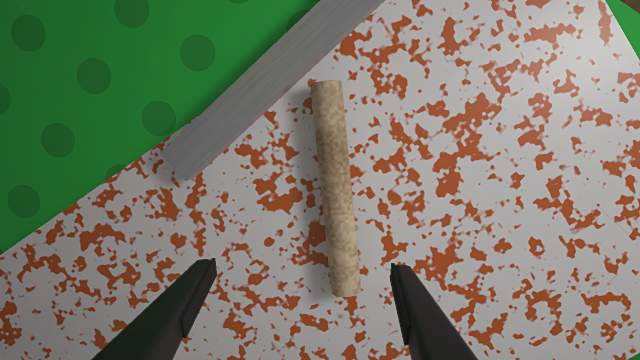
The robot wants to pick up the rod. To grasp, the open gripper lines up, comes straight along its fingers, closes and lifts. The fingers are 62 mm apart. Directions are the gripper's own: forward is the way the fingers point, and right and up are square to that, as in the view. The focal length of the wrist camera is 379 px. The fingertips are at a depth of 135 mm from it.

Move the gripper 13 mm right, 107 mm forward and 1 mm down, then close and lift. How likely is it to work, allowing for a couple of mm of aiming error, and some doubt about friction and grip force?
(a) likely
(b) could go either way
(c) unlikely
c

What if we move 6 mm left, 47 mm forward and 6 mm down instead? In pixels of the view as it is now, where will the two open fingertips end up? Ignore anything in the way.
[234, 219] and [363, 222]

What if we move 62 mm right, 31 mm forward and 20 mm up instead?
[383, 185] and [537, 188]
